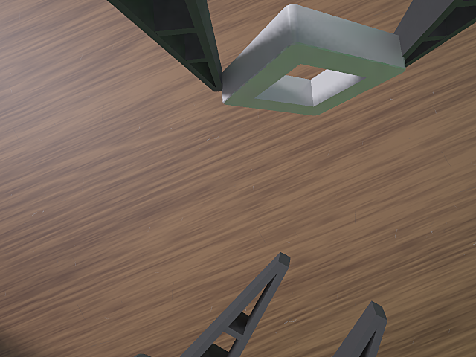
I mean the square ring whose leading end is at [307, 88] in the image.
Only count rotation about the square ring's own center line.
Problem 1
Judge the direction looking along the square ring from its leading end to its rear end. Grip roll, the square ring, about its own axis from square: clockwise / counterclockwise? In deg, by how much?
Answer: 31° clockwise
